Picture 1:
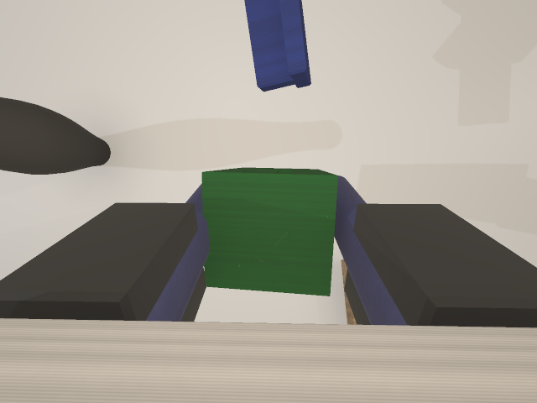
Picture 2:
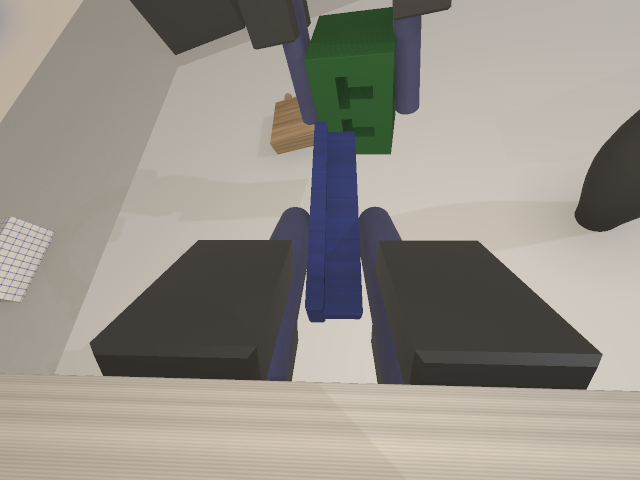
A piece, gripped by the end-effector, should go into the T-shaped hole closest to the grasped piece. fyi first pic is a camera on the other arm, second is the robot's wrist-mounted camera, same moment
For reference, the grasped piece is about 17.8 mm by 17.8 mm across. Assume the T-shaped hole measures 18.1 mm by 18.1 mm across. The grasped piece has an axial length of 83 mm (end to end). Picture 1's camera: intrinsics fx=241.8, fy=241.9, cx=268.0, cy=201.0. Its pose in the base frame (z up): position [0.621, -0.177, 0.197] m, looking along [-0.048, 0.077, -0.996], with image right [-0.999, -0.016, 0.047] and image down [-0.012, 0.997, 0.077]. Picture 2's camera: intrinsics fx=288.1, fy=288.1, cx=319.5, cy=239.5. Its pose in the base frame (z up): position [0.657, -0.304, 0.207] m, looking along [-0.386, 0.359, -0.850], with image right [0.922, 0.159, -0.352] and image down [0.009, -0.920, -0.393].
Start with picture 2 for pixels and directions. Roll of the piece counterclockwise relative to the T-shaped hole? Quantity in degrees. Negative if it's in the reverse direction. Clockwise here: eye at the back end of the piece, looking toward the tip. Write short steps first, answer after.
Across its tip, its midline runs from (317, 136) to (352, 136)
Matched to the T-shaped hole, that would run from (317, 138) to (352, 134)
So it's rolled about 8° clockwise
Answer: -8
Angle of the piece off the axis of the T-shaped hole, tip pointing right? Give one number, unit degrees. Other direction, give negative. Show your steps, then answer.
Tip at (335, 136)
50 mm back along its center line: (334, 229)
If it were straight, that would be at (313, 230)
The difference has a component of 20.5 px right
At about 2.61 px/mm, that's 20.5 / 2.61 = 7.9 mm
Its back end leans asin(7.9 / 50) = 9° that way, so its tip points left
Answer: -9
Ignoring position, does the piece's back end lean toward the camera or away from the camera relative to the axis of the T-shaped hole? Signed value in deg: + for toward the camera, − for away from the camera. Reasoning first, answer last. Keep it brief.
Tip at (335, 136)
50 mm back along its center line: (334, 229)
If it were straight, that would be at (313, 230)
The difference has a component of 3.8 px toward the camera
At about 1.22 px/mm, that's 3.8 / 1.22 = 3.1 mm
Its back end leans asin(3.1 / 50) = 4° that way, so its tip points away from the camera
Answer: +4
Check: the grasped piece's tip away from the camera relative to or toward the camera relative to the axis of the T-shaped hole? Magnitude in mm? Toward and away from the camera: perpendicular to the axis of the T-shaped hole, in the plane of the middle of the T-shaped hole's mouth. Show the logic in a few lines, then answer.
Picture 2: tip at (335, 136), T-shaped hole at (354, 93)
Picture 1: tip at (284, 84), T-shaped hole at (268, 171)
Let g be the gap along the axis, d the offset away from picture 2's camera, and s the offset to the right in picture 2
s ≈ -4.9 mm
In picture 2 it looks 18.9 mm out along the axis: 0.6 g + 0.8 d + 0.02 s = 18.9
In picture 1 it looks 30.1 mm out along the axis: 1.0 g + 0.04 d + 0.02 s = 30.1
Solving: g = 30.2 mm, d = 1.1 mm
Answer: 1.1 mm away
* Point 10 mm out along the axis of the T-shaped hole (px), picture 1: (268, 143)
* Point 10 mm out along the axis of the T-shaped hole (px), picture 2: (352, 106)
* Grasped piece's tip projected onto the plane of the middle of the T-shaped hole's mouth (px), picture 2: (345, 93)
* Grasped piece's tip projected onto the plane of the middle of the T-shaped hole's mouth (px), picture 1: (281, 171)
